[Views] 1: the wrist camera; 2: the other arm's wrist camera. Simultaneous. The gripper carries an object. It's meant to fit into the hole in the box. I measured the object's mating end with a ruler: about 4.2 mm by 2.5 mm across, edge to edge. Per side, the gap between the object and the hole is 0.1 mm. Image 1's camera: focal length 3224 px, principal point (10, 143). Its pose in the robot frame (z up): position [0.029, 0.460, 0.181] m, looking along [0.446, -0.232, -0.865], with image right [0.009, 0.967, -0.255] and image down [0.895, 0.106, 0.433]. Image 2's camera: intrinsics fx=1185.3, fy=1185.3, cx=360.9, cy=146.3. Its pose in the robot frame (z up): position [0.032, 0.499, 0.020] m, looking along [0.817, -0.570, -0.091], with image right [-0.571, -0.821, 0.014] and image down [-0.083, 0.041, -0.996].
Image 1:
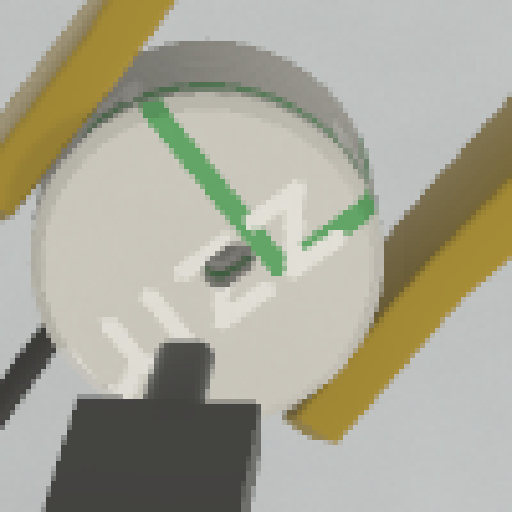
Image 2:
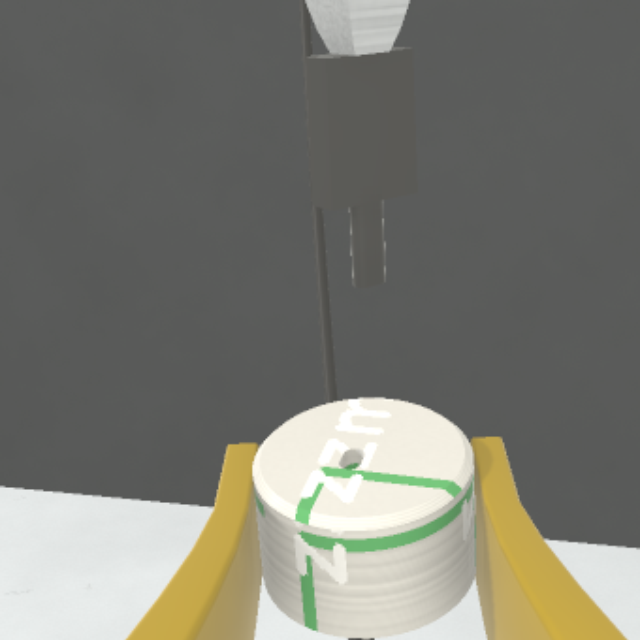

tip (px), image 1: (185, 355)
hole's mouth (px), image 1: (228, 265)
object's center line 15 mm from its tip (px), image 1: (159, 462)
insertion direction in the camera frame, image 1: [0.05, -0.30, 0.95]
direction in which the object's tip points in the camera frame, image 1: [0.16, -0.40, 0.90]
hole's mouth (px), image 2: (352, 458)
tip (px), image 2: (369, 283)
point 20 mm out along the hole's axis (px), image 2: (341, 310)
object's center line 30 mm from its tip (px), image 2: (358, 22)
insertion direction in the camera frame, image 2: [0.06, 0.94, 0.33]
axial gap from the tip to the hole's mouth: 23 mm
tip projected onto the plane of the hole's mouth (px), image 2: (380, 453)
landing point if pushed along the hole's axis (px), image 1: (186, 247)
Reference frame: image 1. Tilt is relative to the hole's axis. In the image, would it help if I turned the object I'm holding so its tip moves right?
No
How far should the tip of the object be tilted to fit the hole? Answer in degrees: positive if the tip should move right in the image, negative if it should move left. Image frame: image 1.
-6.3°
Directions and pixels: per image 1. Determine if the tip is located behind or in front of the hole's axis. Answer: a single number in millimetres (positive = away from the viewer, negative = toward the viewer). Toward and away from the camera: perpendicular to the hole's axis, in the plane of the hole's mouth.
-1
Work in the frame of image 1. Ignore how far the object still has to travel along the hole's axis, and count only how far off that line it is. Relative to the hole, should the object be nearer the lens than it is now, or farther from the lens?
Farther
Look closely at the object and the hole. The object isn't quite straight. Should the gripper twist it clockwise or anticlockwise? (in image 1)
anticlockwise
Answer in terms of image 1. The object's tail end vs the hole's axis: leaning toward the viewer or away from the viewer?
away
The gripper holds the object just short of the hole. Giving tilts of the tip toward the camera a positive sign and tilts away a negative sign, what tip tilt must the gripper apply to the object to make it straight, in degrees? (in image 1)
-6.5°
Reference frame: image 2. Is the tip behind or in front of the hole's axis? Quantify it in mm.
behind, 1 mm
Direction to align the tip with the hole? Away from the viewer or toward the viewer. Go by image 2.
toward
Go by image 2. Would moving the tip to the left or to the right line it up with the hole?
left
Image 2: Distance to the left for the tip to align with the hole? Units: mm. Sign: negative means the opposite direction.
3
